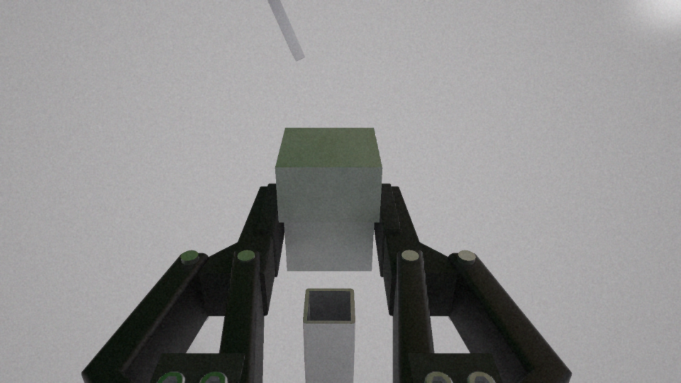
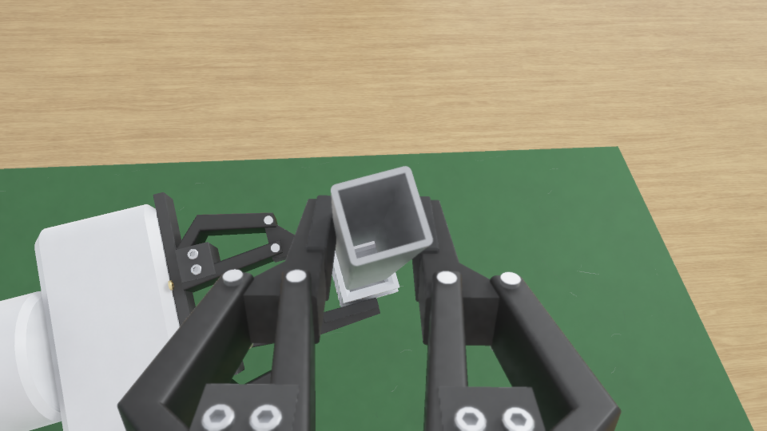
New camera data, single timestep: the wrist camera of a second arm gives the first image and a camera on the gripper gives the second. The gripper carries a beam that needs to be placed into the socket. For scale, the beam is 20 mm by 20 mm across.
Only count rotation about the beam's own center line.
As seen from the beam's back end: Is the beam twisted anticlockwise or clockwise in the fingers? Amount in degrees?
Anticlockwise, 17°
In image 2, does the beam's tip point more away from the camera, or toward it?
Away
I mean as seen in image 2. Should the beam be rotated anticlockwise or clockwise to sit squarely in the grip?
Clockwise
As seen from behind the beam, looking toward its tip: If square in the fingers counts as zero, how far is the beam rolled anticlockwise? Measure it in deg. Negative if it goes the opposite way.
17
